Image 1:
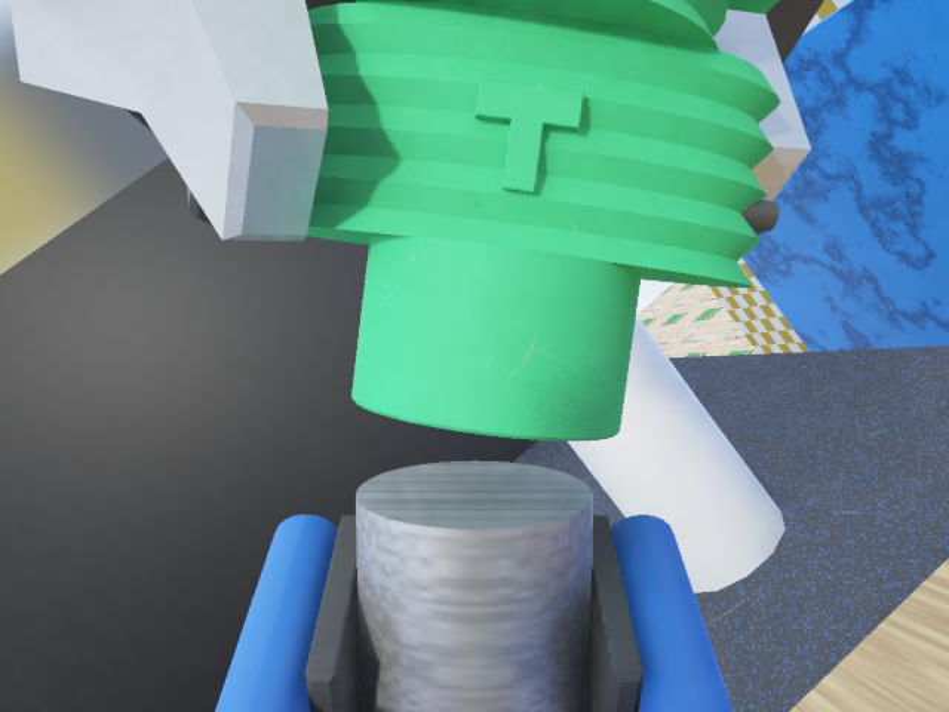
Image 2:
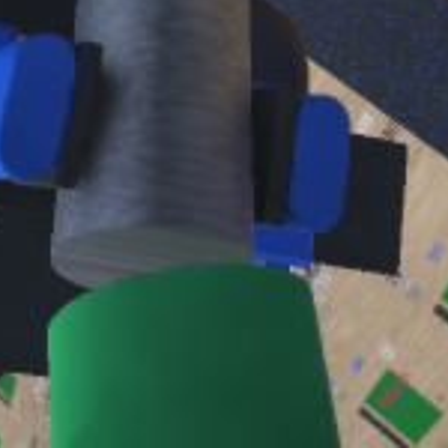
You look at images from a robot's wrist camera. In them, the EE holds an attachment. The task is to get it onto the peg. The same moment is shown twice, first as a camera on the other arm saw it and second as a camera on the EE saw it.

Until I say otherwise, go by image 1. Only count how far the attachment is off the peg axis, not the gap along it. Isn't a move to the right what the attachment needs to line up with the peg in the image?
No

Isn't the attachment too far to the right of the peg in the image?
Yes

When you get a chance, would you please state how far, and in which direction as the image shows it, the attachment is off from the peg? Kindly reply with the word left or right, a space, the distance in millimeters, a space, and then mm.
right 0.9 mm

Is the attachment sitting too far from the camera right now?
Yes

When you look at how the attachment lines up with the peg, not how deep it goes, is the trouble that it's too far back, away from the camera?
Yes

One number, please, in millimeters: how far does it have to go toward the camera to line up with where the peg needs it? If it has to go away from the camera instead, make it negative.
+5.1 mm

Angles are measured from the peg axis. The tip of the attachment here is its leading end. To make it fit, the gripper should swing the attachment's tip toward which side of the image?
Right

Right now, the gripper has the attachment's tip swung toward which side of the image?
Left

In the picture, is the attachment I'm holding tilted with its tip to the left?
Yes

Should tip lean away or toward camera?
away

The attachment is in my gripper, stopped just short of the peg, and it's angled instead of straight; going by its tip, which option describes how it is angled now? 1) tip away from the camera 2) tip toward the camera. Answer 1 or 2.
2
